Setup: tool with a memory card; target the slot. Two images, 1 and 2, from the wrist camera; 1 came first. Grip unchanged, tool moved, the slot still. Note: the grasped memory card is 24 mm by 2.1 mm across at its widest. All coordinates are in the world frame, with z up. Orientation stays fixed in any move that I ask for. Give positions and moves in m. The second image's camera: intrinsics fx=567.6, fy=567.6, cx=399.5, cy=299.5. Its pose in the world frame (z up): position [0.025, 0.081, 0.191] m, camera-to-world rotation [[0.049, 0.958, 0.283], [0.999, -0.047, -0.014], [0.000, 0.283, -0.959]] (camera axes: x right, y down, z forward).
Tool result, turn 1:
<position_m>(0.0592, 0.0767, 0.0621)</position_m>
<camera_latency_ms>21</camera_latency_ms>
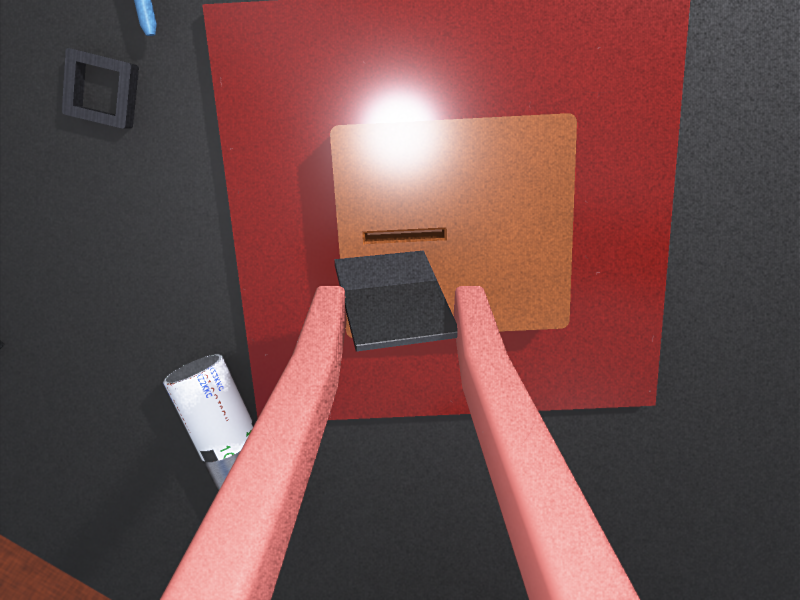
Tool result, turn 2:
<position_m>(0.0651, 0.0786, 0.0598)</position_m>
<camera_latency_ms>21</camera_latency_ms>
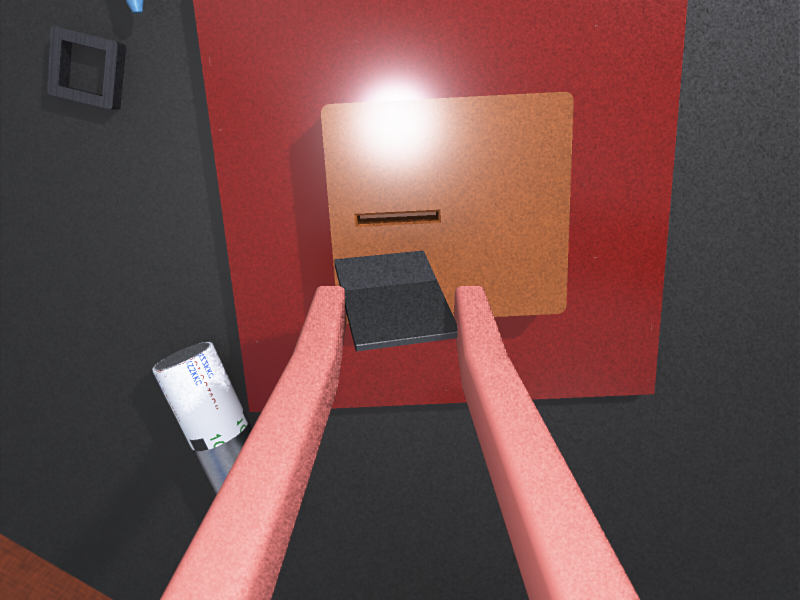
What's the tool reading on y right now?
0.0786

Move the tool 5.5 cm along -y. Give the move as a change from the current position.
(0.0000, -0.0550, 0.0000)

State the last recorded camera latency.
21 ms
